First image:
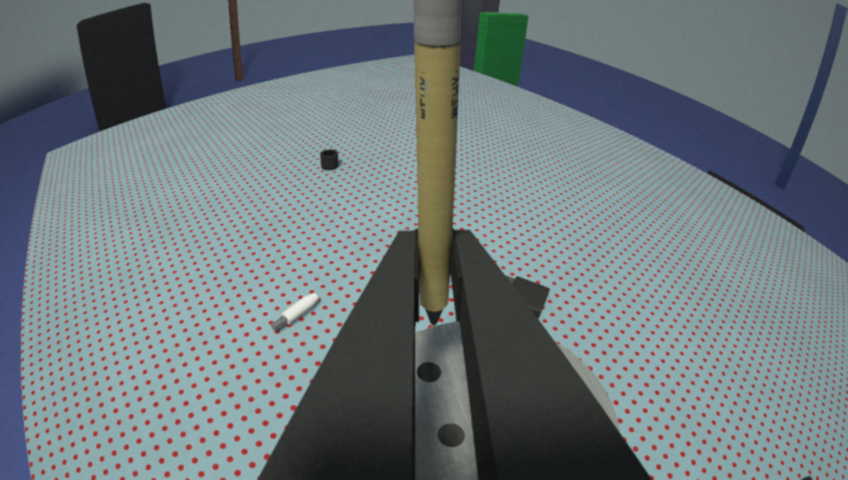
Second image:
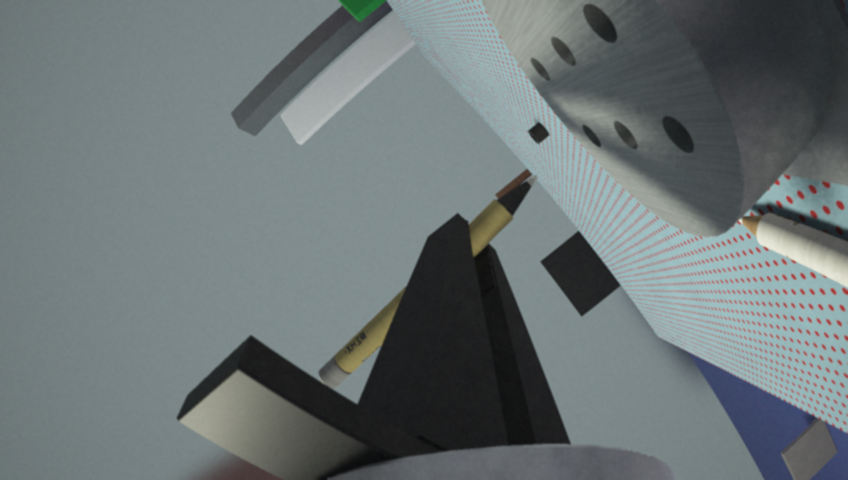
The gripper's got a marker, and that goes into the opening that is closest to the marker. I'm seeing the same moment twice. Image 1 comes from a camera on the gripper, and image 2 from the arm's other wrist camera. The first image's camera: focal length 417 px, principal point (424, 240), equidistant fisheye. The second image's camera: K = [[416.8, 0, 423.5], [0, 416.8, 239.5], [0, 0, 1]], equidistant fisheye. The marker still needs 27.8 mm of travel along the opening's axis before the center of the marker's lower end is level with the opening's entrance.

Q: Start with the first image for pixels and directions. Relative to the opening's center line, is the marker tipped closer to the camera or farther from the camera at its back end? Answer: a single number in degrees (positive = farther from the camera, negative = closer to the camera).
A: -6
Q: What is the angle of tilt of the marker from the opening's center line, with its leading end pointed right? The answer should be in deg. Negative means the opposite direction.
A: 3
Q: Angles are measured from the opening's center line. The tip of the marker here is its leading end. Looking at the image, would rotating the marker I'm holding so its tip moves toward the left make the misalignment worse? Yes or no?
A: No
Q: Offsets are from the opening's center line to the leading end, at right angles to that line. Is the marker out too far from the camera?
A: Yes
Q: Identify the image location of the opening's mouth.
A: (429, 371)
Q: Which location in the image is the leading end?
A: (433, 328)
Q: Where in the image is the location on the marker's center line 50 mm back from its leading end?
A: (435, 240)
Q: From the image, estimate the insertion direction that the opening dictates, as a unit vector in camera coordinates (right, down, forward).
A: [-0.06, 0.79, 0.61]
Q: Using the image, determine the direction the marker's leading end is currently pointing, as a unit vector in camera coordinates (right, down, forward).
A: [0.01, 0.73, 0.68]
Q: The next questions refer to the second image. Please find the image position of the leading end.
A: (536, 175)
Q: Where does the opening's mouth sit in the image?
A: (591, 136)
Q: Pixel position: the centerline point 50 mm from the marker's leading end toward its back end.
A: (449, 262)
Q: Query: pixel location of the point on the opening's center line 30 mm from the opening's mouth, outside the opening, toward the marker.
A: (535, 181)
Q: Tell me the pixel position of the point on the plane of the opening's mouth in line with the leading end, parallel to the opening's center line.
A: (587, 134)
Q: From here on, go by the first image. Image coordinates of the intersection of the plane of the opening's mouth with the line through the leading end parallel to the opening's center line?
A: (429, 365)
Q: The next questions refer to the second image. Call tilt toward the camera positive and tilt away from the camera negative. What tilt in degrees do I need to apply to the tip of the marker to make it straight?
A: +3°
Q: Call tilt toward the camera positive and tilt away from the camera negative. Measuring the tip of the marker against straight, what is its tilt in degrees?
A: -3°
